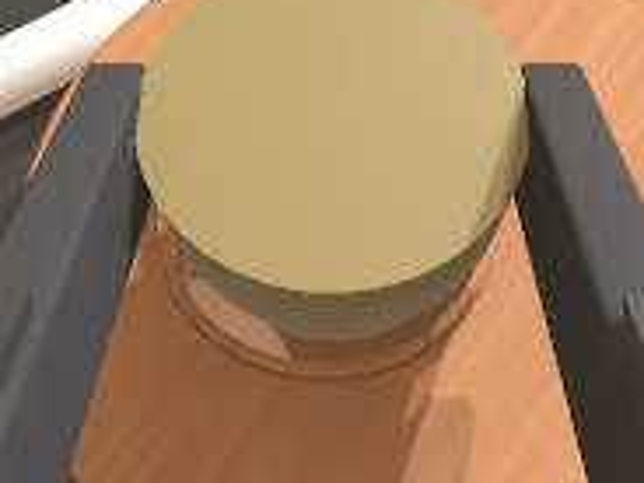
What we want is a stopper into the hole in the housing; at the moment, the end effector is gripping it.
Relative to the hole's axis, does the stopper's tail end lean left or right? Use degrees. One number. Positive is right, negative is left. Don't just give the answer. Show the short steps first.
Bottom at (333, 221)
20 mm back along its center line: (331, 120)
If it were straight, that would be at (331, 121)
The difference has a component of 0.6 px left
At about 10.96 px/mm, that's 0.6 / 10.96 = 0.1 mm
Its tail end leans asin(0.1 / 20) = 0° that way
Answer: 0

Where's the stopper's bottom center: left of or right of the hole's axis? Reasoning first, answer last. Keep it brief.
Bottom at (333, 221), hole at (324, 206)
Gap along the axis ≈ 0.2 mm
Pushed straight in, it lands at (334, 222)
Its miss has a component of 9.4 px right
Scale that way ≈ 9.43 px/mm
Offset = 9.4 / 9.43 = 1.0 mm
Answer: right

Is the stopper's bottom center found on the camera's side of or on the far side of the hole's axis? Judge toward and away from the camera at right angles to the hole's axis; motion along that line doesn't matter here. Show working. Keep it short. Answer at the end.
Bottom at (333, 221), hole at (324, 206)
Gap along the axis ≈ 0.2 mm
Pushed straight in, it lands at (334, 222)
Its miss has a component of 15.7 px towards the camera
Scale that way ≈ 8.52 px/mm
Offset = 15.7 / 8.52 = 1.8 mm
Answer: camera's side
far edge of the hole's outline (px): (320, 74)
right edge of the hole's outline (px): (483, 202)
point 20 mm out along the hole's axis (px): (320, 106)
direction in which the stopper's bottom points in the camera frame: [0.05, 0.60, 0.80]
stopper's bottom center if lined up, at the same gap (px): (324, 205)
